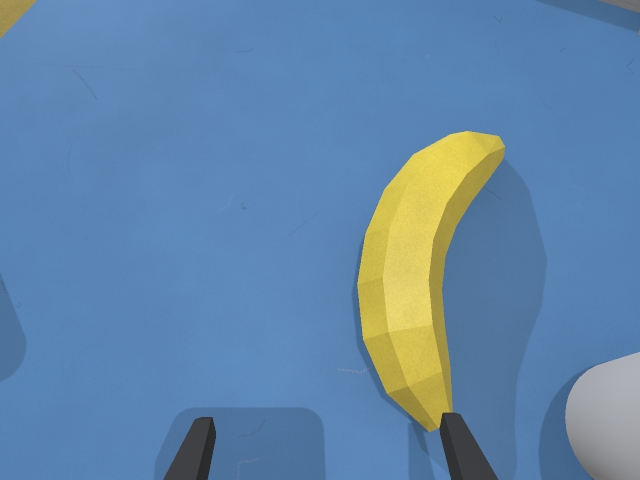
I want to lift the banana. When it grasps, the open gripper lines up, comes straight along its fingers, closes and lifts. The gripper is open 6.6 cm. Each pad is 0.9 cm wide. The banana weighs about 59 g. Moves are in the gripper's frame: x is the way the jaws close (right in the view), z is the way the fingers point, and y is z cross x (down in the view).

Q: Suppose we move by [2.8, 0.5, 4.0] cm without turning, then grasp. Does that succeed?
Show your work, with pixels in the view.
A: Open fingertips: [311, 337] and [489, 334]
Their height above the table: 0.8 cm
Way in: clear.
The fingers overlap it by 2.3 cm from their tips.
Width at the pads: 3.0 cm
Once gripped, the pads press on it head-on.
Weight: about 59 g
Center of mass: [421, 250]
The pads can hold that.
Answer: Yes.
